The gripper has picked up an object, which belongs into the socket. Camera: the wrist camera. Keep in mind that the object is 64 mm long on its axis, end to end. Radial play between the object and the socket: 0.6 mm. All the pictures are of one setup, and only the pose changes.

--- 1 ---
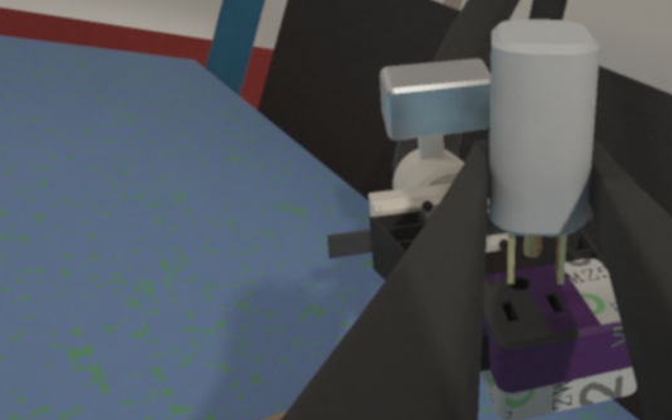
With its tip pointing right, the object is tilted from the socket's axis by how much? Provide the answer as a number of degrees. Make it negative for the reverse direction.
-0.5
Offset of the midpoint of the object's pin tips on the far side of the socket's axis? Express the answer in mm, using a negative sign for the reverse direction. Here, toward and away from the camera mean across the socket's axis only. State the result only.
-2.3
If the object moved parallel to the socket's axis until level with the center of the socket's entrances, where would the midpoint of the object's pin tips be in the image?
(532, 300)

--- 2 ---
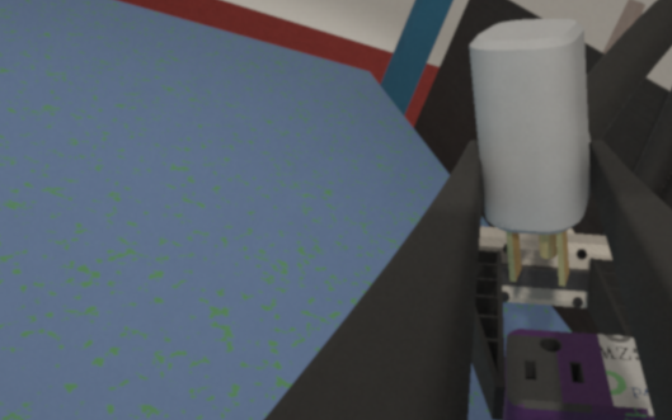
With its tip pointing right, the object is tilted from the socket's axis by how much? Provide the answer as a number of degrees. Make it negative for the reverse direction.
9.1
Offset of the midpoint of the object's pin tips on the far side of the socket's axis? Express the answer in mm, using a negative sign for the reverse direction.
-3.6
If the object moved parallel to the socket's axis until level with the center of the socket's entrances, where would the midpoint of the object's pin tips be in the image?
(533, 363)

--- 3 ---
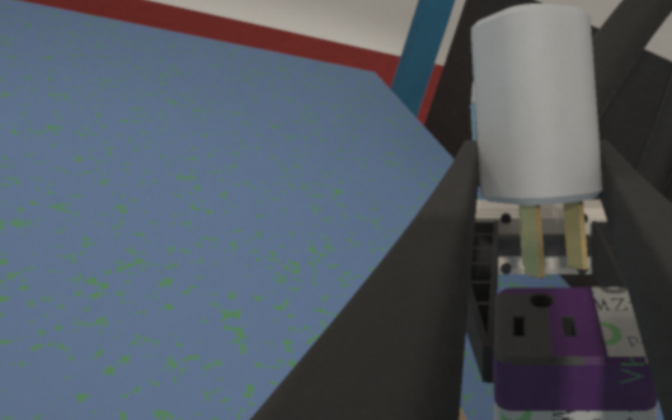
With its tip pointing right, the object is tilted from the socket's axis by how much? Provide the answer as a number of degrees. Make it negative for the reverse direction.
4.9
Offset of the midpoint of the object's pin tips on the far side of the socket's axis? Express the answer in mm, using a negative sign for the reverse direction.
-5.8
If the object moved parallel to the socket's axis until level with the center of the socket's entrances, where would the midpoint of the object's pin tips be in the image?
(543, 327)

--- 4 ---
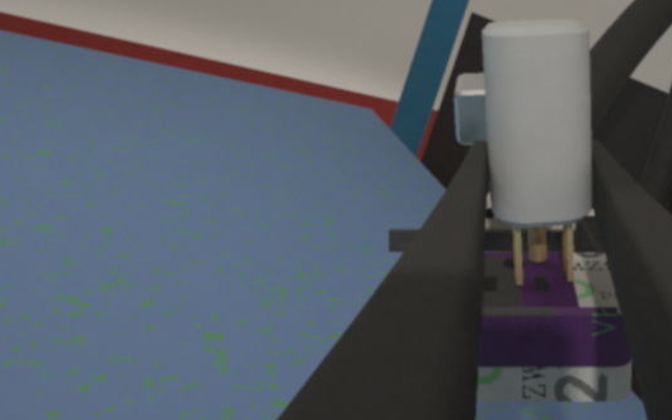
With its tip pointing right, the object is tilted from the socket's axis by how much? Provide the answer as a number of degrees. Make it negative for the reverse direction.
2.4
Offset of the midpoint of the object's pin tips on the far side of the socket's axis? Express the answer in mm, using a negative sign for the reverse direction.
0.5
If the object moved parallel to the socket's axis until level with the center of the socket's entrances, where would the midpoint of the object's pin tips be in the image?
(541, 272)

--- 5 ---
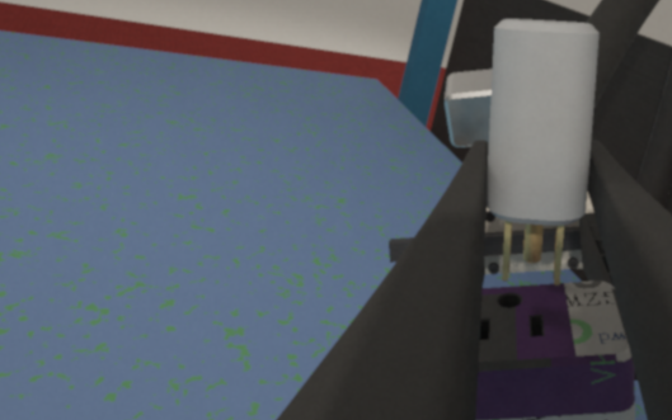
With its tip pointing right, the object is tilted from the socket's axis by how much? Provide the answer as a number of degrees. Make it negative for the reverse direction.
-7.3
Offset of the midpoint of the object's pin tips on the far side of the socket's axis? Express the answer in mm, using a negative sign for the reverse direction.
8.3
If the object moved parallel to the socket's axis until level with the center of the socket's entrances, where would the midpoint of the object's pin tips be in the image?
(533, 293)
